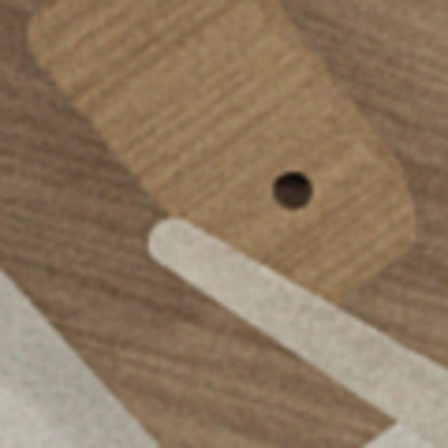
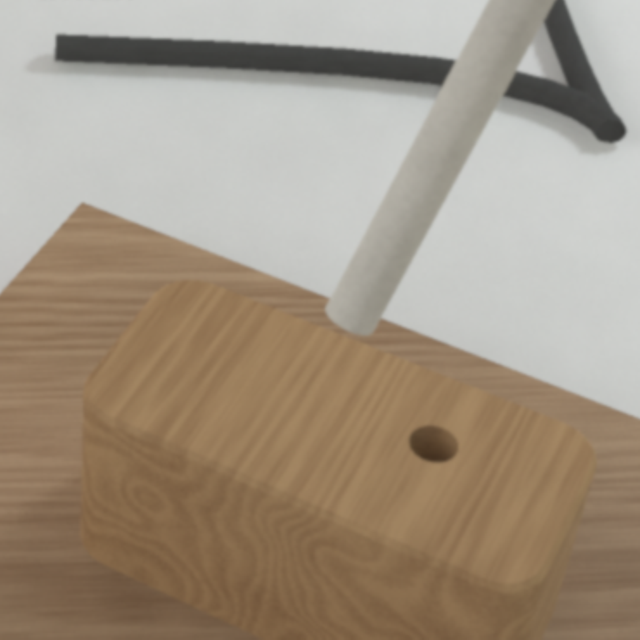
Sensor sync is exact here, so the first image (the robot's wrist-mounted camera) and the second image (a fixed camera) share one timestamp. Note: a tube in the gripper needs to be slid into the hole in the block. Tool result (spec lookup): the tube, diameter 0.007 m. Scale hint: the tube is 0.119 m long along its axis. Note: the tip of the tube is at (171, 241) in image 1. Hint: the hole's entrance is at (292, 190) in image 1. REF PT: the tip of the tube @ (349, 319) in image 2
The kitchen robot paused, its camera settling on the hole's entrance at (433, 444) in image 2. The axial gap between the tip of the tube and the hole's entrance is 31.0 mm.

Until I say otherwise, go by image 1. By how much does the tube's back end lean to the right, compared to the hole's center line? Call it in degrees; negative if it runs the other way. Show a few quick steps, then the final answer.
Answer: Tip at (171, 241)
50 mm back along its center line: (311, 327)
If it were straight, that would be at (125, 373)
The difference has a component of 172.5 px to the right
At about 8.67 px/mm, that's 172.5 / 8.67 = 19.9 mm
Its back end leans asin(19.9 / 50) = 23° that way, so its tip points to the left
=> +23
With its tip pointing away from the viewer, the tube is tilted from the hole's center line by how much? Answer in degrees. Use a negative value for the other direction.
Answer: +9
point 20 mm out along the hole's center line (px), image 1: (290, 223)
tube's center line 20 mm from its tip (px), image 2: (417, 193)
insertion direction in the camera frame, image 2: [-0.02, 0.77, 0.64]
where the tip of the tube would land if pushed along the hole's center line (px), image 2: (326, 474)
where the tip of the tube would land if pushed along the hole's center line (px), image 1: (190, 186)
